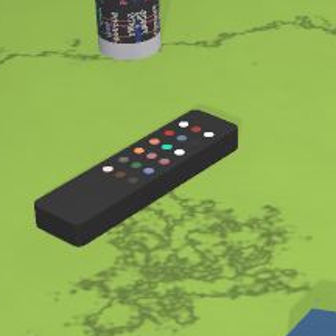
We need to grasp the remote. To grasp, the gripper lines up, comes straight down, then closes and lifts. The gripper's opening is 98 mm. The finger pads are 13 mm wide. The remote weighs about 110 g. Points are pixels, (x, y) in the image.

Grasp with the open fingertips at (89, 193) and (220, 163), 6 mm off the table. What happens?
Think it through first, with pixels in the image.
Way in: a finger hits the remote at (79, 187).
Answer: A finger hits the remote on the way in.
